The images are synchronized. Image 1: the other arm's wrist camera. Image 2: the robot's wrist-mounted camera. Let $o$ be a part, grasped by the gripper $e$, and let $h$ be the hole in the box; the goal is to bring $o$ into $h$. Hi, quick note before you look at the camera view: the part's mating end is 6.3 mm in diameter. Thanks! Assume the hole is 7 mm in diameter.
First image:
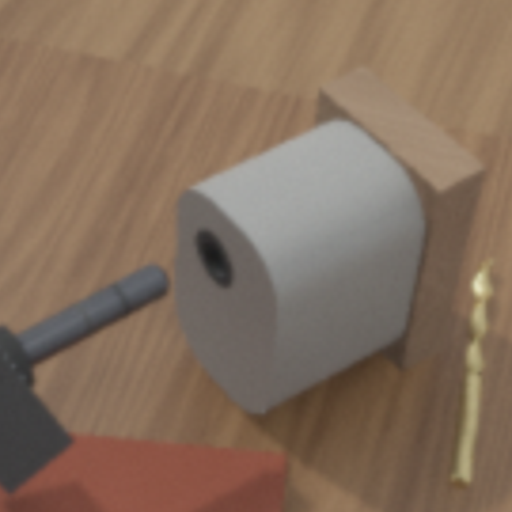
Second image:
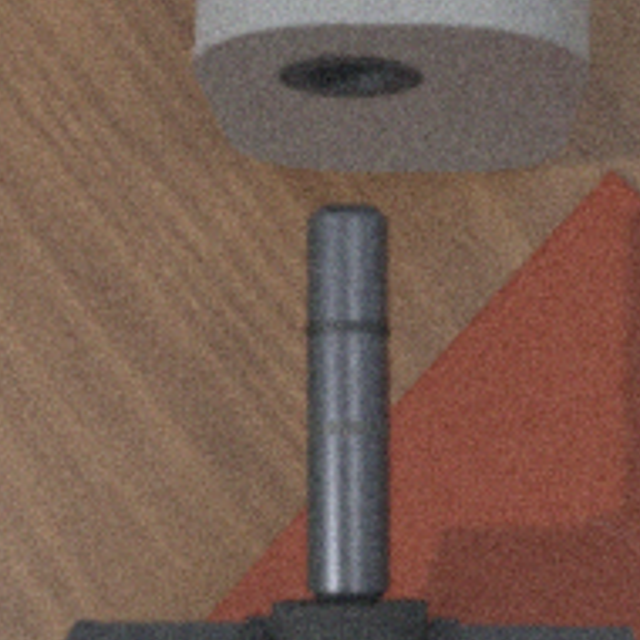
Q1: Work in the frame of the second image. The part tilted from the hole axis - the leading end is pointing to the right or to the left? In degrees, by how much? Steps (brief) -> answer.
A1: Leading end at [347, 208]
30 mm back along its center line: [349, 601]
If it were straight, that would be at [341, 602]
The difference has a component of 8.0 px to the right
At about 13.23 px/mm, that's 8.0 / 13.23 = 0.6 mm
Its tail end leans asin(0.6 / 30) = 1° that way, so its leading end points to the left
Answer: left, 1°
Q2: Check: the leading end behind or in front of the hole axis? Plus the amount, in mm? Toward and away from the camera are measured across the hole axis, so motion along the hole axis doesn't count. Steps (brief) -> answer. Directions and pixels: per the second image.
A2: The second image: leading end at [347, 208], hole at [350, 77]
The first image: leading end at [162, 277], hole at [214, 258]
Let g be the gap along the axis, d the offset away from the second image's camera, and s the offset to the right in the second image
s ≈ 0.1 mm
In the second image it looks 10.1 mm out along the axis: 0.96 g + 0.29 d = 10.1
In the first image it looks -1.1 mm across the axis (down is positive): 0.57 d + 0.82 s = -1.1
Solving: g = 11.1 mm, d = -2.1 mm
Answer: in front, 2.1 mm
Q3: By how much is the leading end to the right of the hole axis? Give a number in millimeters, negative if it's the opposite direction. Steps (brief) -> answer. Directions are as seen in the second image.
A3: Leading end at [347, 208], hole at [350, 77]
Gap along the axis ≈ 11.2 mm
Pushed straight in, it lands at [351, 69]
Its miss has a component of 1.1 px to the right
Scale that way ≈ 12.92 px/mm
Offset = 1.1 / 12.92 = 0.1 mm
Answer: +0.1
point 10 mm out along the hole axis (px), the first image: [167, 281]
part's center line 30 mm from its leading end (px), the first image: [16, 355]
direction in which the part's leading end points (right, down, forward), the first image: [0.83, -0.47, 0.30]
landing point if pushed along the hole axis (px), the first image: [215, 250]
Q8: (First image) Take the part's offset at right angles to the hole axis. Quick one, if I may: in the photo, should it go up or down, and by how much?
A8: Down, 1.1 mm
